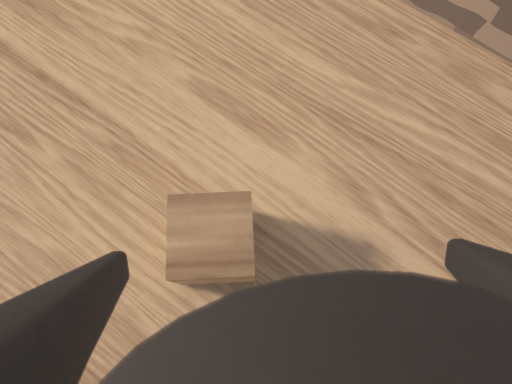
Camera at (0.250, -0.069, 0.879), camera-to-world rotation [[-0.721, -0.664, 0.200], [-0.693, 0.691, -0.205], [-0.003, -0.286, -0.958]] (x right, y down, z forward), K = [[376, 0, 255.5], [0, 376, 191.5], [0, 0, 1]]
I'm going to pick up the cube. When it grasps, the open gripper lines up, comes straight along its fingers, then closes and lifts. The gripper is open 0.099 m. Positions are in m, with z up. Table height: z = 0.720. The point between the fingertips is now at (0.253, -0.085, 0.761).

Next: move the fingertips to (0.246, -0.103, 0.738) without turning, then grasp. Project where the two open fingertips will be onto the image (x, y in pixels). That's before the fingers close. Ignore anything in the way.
(196, 248) and (460, 238)

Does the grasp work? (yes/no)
no

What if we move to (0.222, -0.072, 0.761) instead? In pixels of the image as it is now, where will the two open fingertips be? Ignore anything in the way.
(162, 371) and (505, 357)

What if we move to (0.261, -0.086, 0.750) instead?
(125, 249) and (413, 238)
